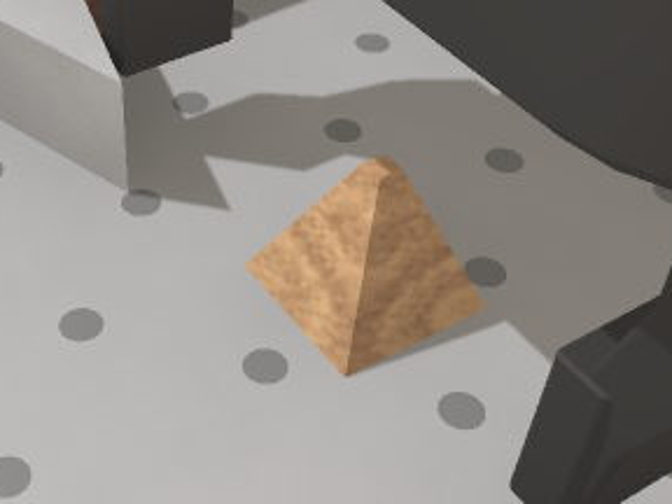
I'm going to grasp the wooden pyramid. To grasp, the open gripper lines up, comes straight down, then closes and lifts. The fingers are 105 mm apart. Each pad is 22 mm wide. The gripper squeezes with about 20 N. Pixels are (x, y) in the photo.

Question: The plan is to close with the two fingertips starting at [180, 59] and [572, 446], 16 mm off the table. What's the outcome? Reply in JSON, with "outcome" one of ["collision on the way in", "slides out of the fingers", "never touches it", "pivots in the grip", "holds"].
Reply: {"outcome": "holds"}
